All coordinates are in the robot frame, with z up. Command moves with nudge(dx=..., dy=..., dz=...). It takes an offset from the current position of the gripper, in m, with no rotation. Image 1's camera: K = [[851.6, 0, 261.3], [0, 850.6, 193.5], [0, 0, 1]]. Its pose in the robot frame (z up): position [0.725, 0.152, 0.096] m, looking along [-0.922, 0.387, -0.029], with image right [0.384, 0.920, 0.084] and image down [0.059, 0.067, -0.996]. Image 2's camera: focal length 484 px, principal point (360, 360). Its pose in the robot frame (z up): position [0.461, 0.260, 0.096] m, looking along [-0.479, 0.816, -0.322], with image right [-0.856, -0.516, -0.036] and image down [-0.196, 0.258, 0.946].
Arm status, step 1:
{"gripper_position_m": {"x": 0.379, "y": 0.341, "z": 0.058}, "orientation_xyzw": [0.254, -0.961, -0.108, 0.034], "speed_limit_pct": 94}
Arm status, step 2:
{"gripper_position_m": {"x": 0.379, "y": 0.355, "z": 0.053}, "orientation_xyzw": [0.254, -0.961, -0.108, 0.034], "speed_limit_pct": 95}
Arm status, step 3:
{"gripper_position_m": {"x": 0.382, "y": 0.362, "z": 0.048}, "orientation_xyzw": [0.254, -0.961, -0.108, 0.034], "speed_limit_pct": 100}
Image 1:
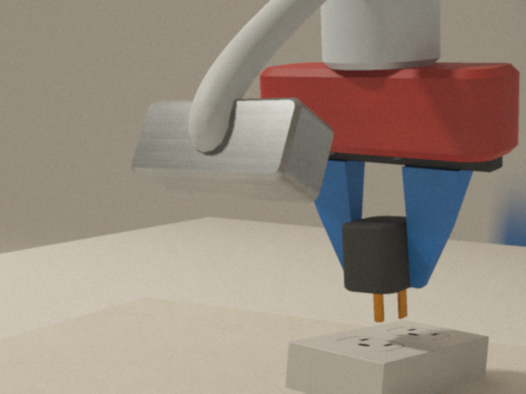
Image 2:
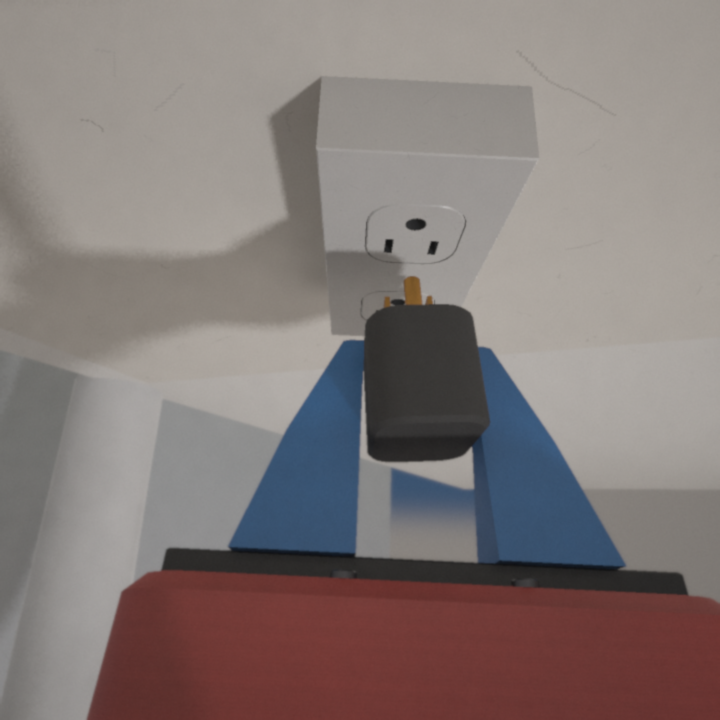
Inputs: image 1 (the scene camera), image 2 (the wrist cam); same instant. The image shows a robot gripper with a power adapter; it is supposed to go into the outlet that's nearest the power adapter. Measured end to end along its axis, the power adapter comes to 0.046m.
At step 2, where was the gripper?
{"x": 0.379, "y": 0.355, "z": 0.053}
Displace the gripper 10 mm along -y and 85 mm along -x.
nudge(dx=-0.085, dy=-0.010, dz=0.000)
